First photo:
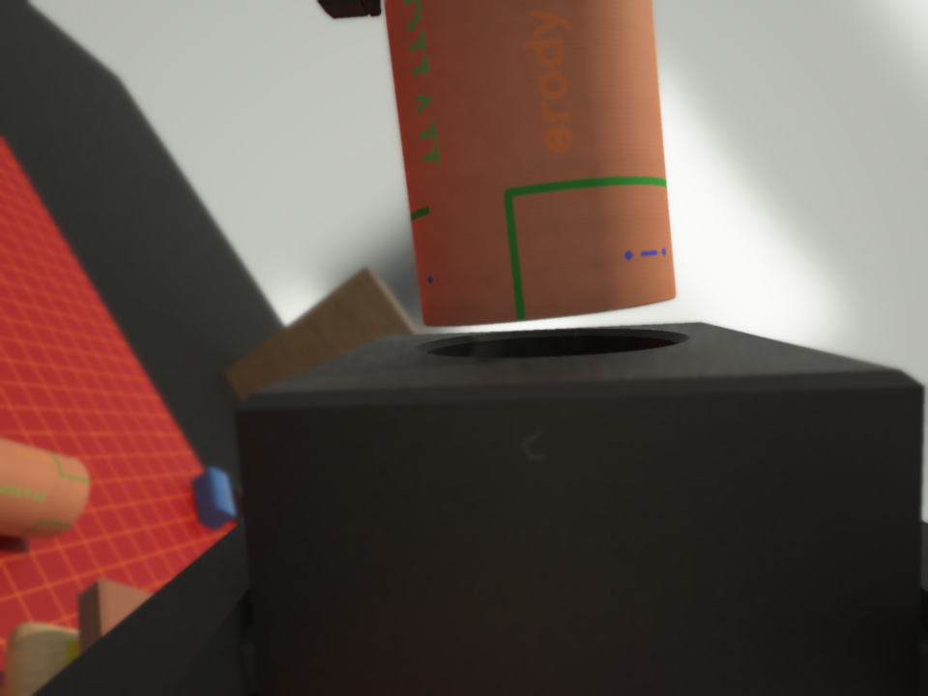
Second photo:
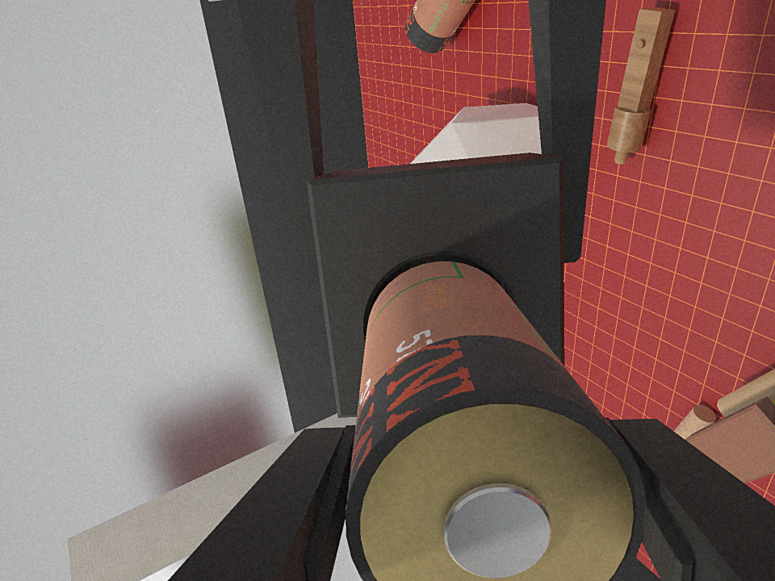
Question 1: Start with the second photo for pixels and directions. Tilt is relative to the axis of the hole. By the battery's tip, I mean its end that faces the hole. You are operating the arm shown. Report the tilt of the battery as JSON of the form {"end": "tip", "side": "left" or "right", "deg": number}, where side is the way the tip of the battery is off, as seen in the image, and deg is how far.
{"end": "tip", "side": "left", "deg": 4}

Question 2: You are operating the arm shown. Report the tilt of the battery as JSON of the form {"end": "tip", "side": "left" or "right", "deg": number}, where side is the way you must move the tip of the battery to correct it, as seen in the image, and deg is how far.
{"end": "tip", "side": "right", "deg": 4}

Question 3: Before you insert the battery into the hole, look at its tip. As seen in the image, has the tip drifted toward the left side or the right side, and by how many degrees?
The left side, 4 degrees
